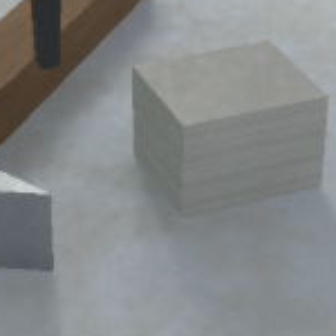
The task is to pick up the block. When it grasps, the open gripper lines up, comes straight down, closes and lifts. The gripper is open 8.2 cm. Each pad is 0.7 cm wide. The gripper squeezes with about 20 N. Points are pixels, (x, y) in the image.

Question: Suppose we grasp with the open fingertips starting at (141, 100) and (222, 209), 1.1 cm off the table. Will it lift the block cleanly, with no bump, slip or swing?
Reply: Yes
